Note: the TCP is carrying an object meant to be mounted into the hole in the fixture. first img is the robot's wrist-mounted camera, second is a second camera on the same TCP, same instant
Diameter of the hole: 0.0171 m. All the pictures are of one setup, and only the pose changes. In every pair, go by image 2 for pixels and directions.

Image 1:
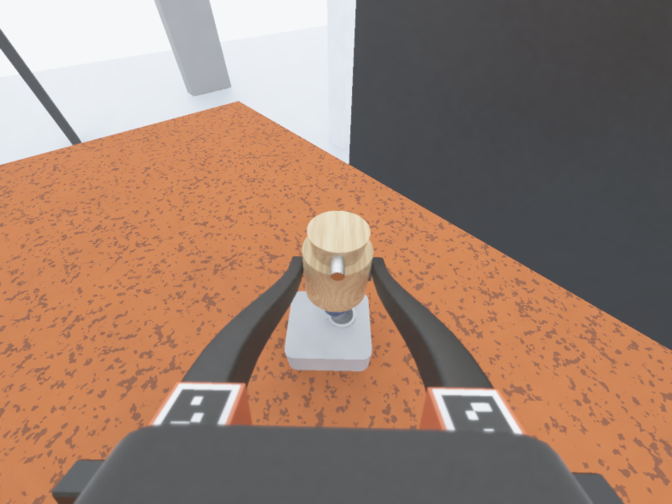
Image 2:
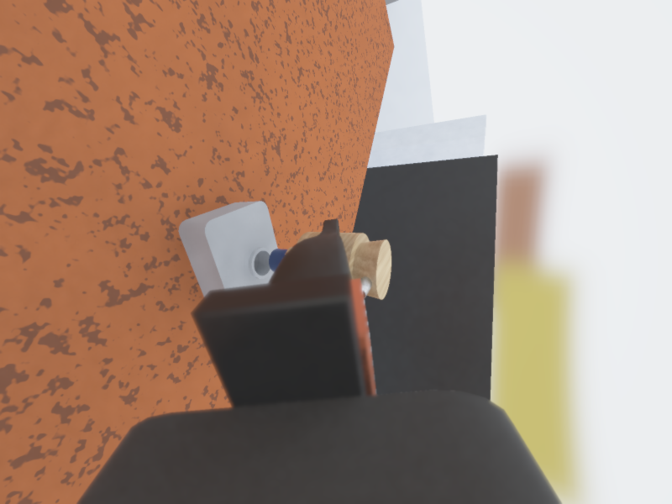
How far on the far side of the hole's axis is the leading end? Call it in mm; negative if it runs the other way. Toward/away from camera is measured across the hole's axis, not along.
-6

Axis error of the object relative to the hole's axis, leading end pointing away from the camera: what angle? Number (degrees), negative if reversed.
-2

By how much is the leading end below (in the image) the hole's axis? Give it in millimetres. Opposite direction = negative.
-2

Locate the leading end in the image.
(275, 260)

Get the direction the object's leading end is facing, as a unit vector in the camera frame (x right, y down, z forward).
[-0.91, -0.07, 0.42]

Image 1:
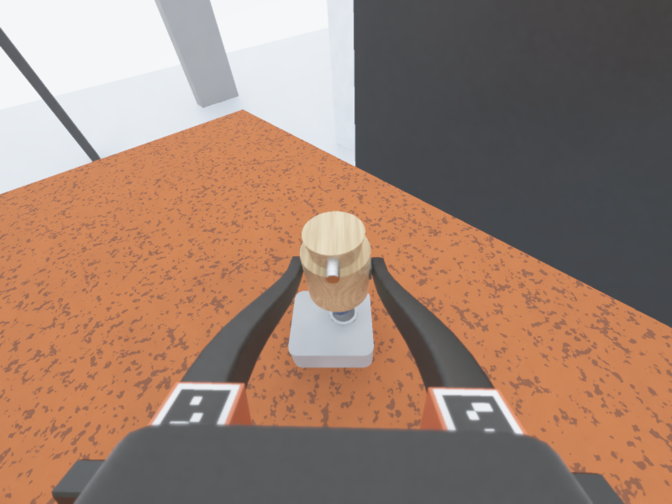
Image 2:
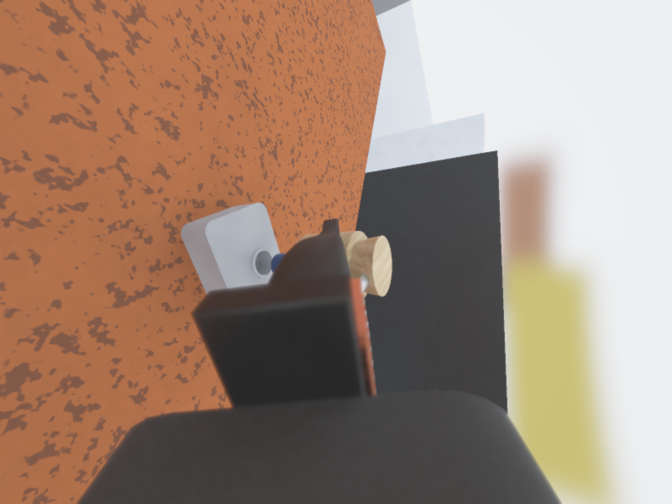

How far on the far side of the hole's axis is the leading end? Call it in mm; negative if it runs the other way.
-6

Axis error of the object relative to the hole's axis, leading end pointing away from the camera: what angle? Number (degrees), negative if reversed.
0

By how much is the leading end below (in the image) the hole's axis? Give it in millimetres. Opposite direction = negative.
1

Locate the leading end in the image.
(278, 265)

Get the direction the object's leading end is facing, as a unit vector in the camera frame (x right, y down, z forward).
[-0.88, 0.01, 0.48]

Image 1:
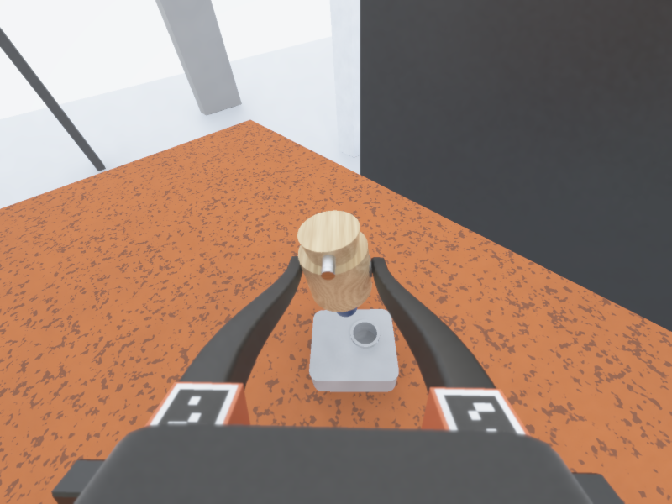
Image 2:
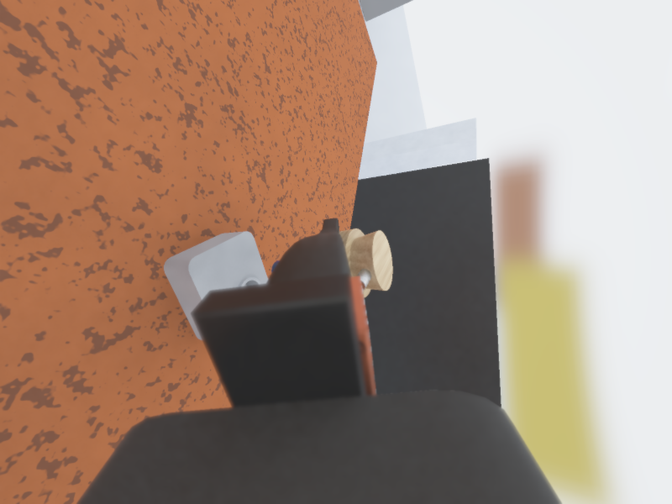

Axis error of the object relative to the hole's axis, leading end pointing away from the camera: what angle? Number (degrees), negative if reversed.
1

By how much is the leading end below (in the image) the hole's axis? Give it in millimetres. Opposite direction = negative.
-14

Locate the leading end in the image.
(279, 272)

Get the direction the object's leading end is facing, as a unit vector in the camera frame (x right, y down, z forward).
[-0.87, 0.11, 0.47]
